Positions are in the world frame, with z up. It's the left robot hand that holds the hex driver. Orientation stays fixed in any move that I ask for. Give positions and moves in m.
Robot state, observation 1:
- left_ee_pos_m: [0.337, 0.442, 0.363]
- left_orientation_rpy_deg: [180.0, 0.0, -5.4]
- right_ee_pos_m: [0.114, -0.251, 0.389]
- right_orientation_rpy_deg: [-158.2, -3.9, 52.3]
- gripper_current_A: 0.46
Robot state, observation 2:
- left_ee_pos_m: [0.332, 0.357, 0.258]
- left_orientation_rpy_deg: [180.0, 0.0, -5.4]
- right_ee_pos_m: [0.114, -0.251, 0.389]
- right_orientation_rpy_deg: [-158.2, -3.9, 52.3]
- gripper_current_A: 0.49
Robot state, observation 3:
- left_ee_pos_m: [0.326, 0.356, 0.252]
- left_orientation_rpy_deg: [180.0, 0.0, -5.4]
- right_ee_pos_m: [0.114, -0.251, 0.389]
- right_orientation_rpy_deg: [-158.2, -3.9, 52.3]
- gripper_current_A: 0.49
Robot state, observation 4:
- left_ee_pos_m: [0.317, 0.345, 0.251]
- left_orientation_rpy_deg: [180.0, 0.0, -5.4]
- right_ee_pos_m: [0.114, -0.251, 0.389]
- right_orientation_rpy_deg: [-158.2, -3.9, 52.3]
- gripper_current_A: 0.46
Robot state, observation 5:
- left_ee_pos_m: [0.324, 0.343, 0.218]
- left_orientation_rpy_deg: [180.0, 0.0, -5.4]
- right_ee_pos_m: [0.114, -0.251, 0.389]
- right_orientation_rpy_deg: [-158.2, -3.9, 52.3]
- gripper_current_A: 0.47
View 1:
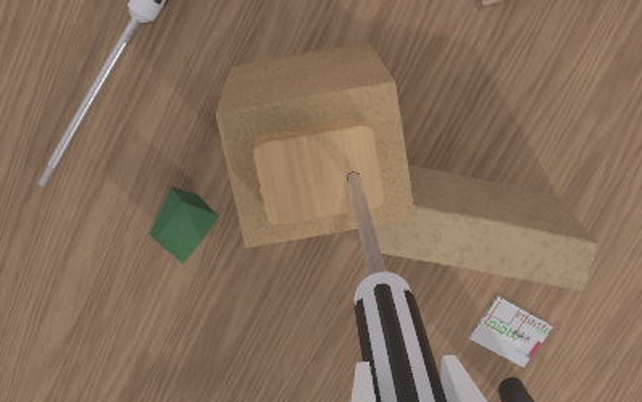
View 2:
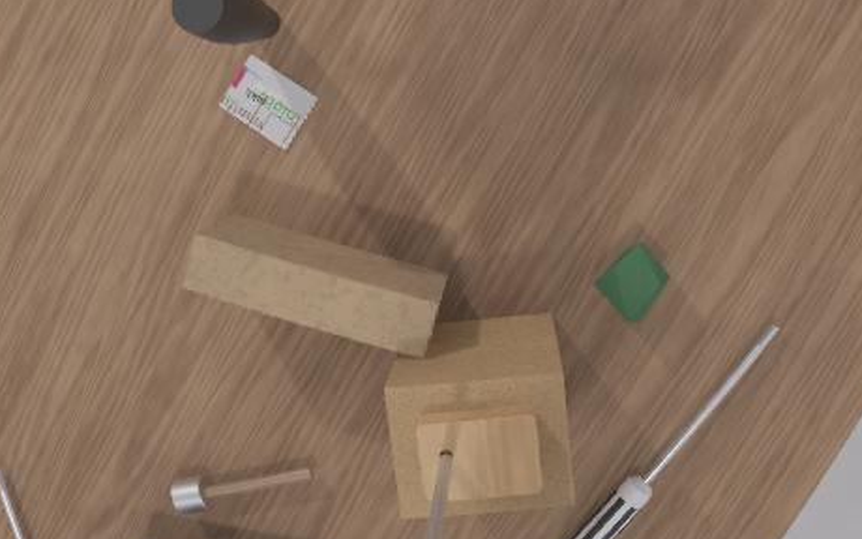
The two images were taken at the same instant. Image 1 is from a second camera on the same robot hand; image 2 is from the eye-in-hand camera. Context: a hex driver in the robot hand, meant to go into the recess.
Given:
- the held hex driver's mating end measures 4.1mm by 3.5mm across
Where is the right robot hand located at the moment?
[0.114, -0.251, 0.389]
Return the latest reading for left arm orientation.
[180.0, 0.0, -5.4]
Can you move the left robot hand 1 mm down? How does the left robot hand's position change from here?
[0.000, 0.000, -0.001]
